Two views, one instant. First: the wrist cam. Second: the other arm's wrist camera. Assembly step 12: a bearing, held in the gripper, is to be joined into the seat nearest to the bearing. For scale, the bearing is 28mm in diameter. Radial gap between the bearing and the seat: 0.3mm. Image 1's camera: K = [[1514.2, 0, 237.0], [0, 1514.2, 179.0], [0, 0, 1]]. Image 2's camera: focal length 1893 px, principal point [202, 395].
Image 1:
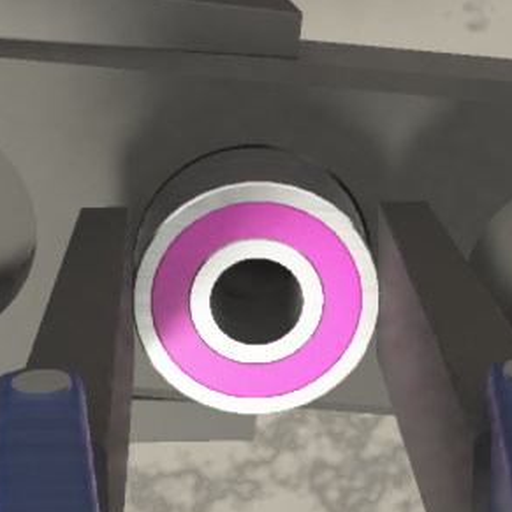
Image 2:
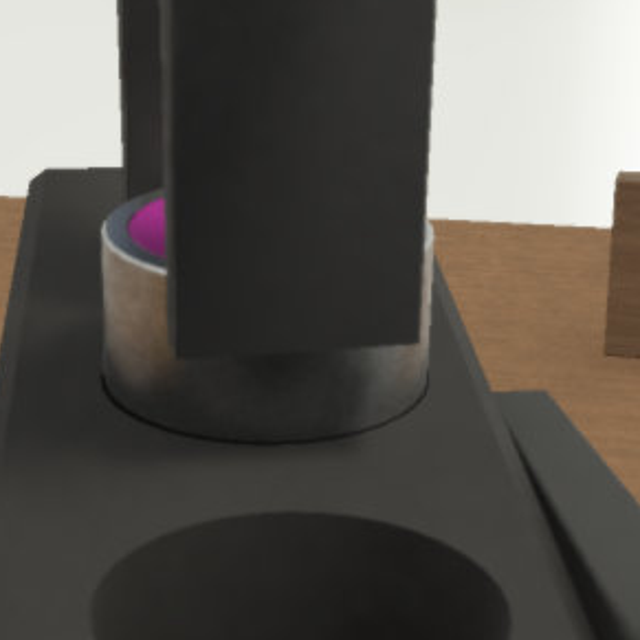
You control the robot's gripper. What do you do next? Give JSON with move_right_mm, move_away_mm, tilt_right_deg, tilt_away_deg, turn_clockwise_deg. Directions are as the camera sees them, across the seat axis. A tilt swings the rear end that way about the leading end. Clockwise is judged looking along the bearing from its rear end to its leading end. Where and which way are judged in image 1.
{"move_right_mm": 0.2, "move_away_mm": 0.0, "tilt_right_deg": 0, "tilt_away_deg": 0, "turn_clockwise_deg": 0}
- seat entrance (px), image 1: [252, 258]
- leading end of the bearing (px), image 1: [251, 259]
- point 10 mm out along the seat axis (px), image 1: [256, 288]
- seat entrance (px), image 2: [264, 374]
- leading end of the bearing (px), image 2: [265, 373]
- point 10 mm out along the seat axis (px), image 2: [265, 267]
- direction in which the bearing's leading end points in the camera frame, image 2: [0.00, 0.91, 0.41]
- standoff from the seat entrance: 0.0002 m
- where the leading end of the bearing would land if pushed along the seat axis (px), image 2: [265, 375]
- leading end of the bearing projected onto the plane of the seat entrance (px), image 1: [251, 259]
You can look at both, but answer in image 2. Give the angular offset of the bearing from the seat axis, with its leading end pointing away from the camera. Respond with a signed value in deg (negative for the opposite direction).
0
